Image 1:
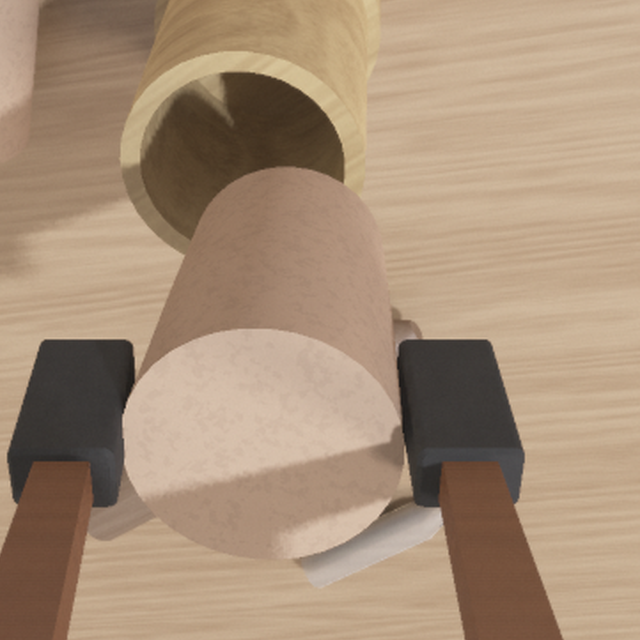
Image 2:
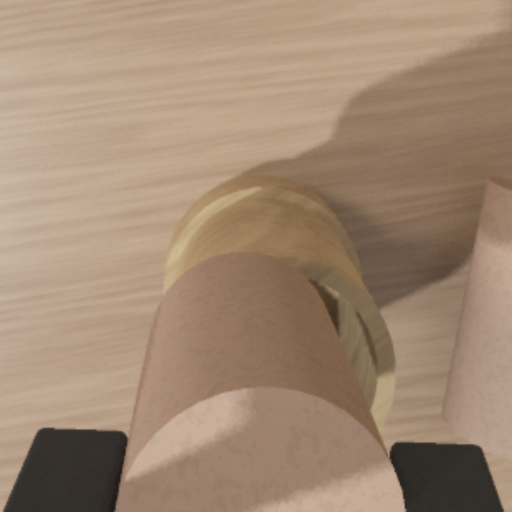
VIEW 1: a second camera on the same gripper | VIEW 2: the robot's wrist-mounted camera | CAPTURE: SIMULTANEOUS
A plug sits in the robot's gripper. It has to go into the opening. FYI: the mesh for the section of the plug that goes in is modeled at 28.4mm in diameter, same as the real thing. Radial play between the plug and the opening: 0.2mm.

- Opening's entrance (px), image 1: x=242, y=168
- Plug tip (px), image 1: x=288, y=256
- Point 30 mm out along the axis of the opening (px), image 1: x=220, y=288
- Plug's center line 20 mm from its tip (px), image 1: x=278, y=329
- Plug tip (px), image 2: x=241, y=342
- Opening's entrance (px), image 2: x=283, y=373
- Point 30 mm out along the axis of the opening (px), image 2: x=303, y=456
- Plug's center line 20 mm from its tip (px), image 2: x=247, y=410
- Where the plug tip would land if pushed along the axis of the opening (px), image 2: x=237, y=320
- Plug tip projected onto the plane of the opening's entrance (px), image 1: x=292, y=217

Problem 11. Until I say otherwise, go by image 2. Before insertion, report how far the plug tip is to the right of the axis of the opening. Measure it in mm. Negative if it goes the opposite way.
-5.3

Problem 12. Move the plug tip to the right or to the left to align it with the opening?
Right

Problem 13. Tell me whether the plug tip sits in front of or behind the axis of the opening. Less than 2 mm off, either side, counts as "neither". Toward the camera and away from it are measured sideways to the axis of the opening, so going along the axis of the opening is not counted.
In front

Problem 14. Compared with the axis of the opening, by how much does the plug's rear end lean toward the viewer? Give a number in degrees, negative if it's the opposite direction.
-6

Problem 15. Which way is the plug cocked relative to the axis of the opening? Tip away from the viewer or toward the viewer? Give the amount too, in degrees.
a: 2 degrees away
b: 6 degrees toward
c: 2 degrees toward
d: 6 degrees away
b

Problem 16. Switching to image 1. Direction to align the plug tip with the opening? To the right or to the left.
Left

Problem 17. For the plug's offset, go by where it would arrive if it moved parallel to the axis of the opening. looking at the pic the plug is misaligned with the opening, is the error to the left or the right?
to the right
